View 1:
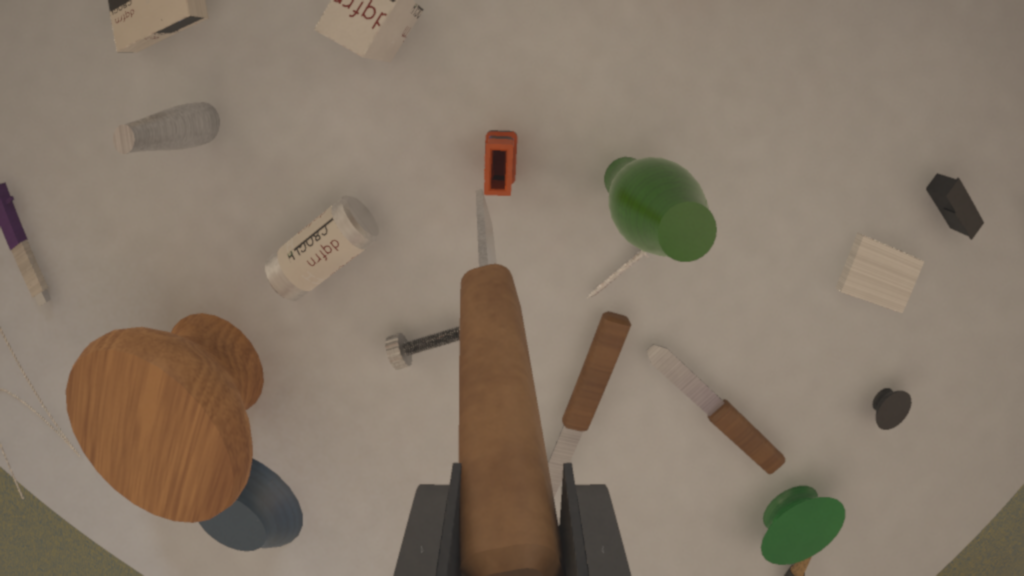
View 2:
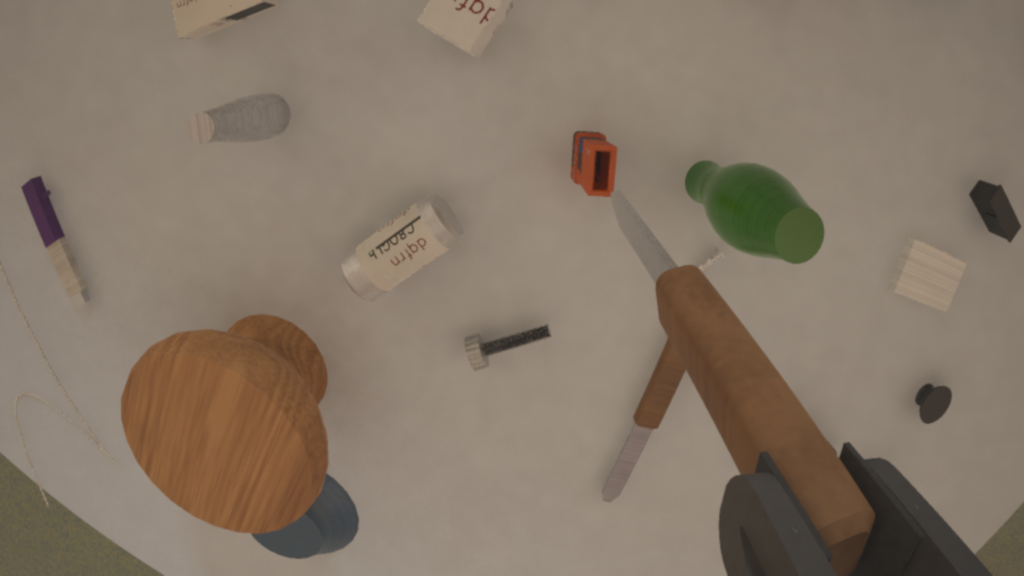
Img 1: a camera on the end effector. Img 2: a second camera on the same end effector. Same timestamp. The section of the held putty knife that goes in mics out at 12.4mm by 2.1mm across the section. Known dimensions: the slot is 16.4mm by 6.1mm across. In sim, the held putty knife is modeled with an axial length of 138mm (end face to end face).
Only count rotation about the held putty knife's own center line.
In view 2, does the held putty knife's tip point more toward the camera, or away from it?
away
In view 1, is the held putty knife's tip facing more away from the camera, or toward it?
away
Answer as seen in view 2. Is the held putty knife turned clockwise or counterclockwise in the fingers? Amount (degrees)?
counterclockwise, 14°
